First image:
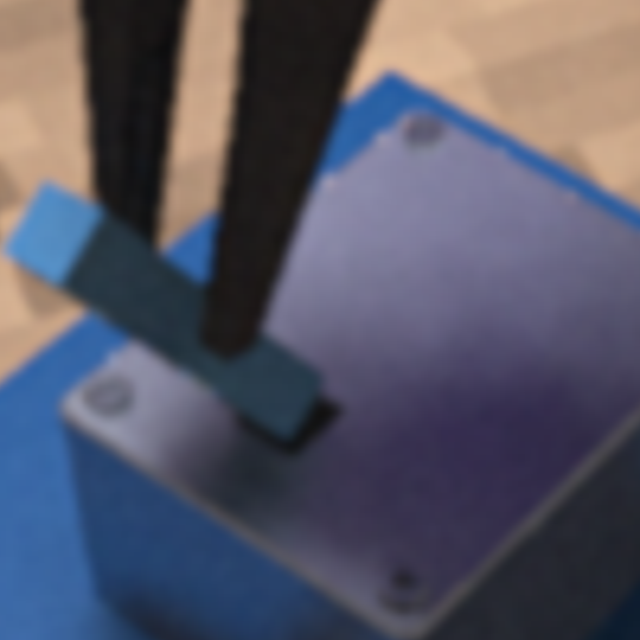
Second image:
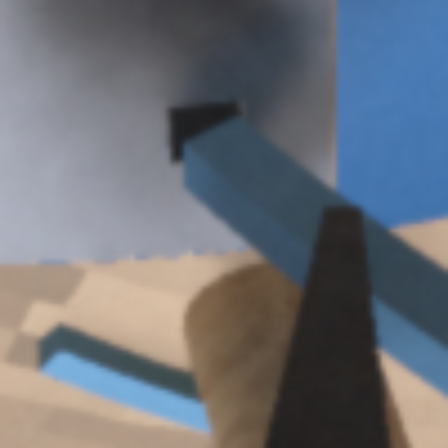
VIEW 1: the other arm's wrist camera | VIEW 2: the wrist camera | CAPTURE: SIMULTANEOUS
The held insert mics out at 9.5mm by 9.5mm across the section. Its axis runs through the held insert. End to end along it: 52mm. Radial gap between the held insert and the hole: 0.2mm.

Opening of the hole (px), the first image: (289, 413)
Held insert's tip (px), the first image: (280, 394)
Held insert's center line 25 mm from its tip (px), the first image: (179, 322)
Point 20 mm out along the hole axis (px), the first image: (281, 305)
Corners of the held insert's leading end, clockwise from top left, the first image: (273, 347), (326, 377), (288, 441), (235, 410)
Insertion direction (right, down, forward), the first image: [-0.02, 0.59, 0.81]
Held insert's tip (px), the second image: (212, 152)
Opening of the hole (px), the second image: (206, 133)
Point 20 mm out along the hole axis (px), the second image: (229, 223)
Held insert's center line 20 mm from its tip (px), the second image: (312, 235)
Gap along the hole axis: 3.2 mm
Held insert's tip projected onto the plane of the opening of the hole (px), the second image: (208, 139)
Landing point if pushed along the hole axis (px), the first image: (282, 410)
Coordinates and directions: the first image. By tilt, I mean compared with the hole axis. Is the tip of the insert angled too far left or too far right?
Too far right
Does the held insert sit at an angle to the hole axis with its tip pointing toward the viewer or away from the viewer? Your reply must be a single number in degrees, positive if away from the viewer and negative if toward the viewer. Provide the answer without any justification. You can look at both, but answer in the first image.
17
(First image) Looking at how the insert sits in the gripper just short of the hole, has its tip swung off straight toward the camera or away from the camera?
Its tip has swung 17° away from the camera.
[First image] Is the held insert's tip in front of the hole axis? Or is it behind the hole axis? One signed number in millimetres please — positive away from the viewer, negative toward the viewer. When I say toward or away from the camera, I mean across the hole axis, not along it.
0.6
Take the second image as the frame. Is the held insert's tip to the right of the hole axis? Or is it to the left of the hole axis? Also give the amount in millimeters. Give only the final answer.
0.1 mm right
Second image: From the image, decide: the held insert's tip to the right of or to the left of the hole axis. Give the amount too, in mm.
0.1 mm right
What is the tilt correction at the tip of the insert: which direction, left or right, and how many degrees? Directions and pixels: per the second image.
Right, 29°
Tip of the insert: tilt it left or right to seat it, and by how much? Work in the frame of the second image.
Right by 29°
